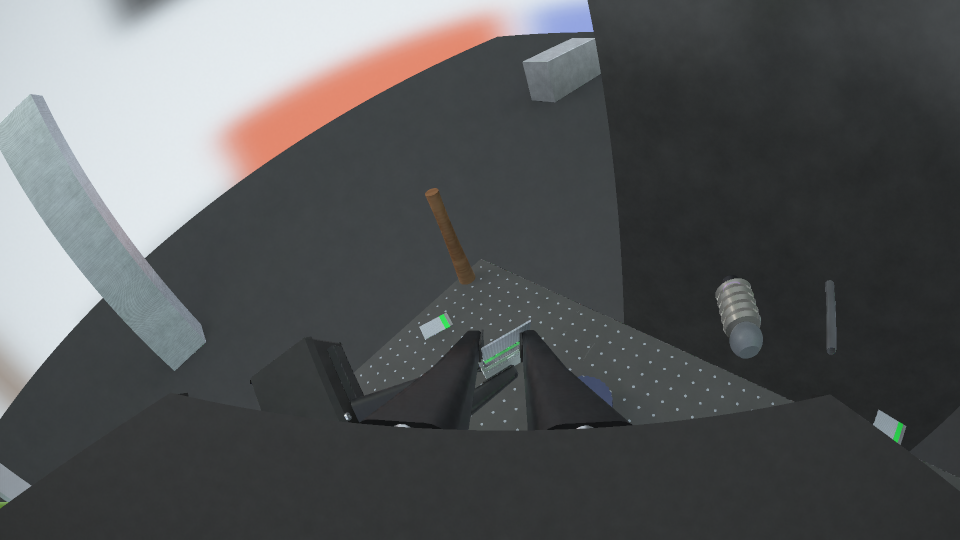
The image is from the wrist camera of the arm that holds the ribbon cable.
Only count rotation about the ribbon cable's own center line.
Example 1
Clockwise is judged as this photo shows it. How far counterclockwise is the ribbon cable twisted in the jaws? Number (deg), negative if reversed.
+31
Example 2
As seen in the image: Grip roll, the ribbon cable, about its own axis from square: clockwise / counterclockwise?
Counterclockwise
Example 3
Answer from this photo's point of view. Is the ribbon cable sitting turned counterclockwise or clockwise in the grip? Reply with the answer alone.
Counterclockwise
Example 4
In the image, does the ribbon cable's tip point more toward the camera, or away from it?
Away
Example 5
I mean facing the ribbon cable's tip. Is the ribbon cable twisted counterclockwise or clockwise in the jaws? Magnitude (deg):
31° clockwise
